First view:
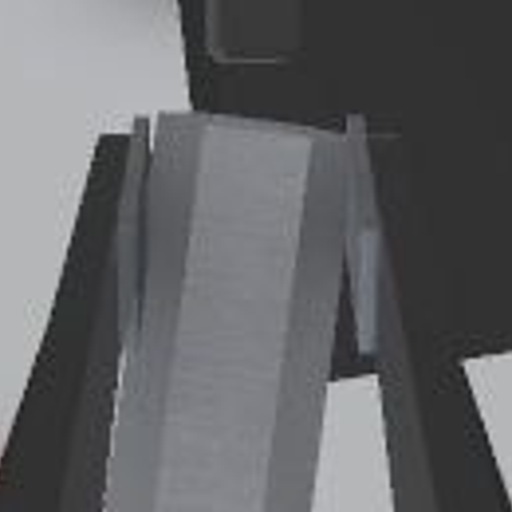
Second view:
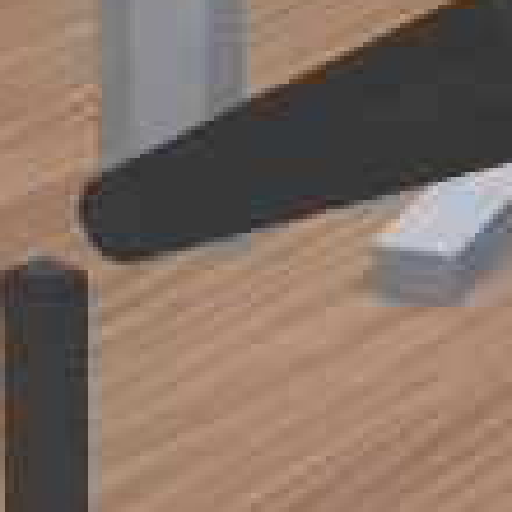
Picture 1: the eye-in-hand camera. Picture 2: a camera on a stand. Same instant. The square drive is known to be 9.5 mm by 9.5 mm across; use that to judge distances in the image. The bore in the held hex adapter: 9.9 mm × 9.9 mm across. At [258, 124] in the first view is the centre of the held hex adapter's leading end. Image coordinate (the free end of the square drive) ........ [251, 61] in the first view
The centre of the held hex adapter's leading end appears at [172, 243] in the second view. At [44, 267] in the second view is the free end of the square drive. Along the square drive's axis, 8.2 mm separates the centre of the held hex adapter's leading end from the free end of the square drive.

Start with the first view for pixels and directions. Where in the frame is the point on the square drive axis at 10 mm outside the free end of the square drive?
[251, 146]
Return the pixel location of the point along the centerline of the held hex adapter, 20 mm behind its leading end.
[233, 318]
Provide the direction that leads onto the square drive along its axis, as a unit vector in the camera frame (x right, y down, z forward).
[0.00, -0.99, 0.16]
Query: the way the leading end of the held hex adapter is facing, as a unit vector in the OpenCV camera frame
[0.13, -0.99, 0.06]
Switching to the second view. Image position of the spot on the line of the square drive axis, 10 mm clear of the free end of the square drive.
[43, 203]
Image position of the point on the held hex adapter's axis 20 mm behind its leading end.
[170, 105]
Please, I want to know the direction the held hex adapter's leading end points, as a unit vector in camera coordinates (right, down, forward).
[-0.03, 0.96, 0.26]
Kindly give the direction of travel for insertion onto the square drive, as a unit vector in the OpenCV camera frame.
[-0.07, 0.91, 0.41]
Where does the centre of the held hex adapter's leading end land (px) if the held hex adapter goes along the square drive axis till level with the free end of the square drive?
[172, 297]
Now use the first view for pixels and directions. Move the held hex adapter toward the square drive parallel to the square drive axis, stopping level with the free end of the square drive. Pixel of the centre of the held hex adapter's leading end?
[258, 44]
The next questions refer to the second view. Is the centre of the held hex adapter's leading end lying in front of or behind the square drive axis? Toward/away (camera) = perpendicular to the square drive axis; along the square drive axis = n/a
in front
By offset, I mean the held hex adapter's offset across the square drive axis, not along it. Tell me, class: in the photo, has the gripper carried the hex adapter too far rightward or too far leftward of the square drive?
It has carried it too far rightward.
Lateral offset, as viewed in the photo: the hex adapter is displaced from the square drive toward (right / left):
Right
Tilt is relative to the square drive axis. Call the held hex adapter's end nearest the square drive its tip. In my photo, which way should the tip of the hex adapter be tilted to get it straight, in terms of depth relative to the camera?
Away from the camera
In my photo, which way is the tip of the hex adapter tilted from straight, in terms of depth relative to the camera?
Toward the camera
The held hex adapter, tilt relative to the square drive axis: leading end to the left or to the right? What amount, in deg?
right, 1 degree
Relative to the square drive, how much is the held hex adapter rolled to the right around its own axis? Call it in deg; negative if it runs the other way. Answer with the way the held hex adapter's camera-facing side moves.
11
